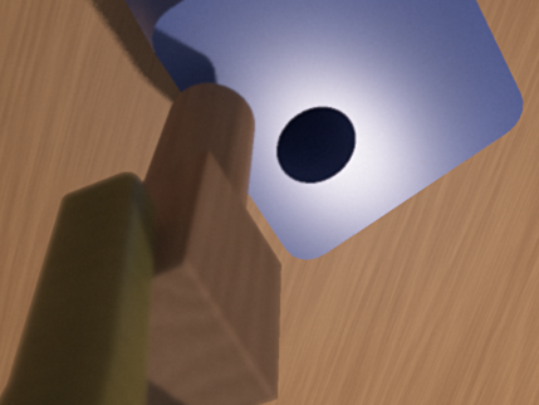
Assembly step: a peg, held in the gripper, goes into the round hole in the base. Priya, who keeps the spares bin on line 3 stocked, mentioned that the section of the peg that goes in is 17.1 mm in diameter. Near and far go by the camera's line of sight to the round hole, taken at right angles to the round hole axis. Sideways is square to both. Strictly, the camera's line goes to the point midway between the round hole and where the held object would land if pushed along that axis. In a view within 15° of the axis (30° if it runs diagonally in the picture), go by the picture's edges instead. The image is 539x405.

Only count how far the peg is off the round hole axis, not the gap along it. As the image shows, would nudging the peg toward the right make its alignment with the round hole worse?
No

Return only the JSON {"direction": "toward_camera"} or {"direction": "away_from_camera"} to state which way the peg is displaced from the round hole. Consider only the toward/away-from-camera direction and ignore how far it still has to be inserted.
{"direction": "toward_camera"}

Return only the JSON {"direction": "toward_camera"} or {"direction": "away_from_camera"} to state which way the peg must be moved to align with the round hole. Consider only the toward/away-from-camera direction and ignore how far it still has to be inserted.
{"direction": "away_from_camera"}

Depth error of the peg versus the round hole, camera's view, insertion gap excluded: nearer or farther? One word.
nearer

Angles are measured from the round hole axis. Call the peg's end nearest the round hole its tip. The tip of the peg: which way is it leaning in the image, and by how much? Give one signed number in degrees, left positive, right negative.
-18°
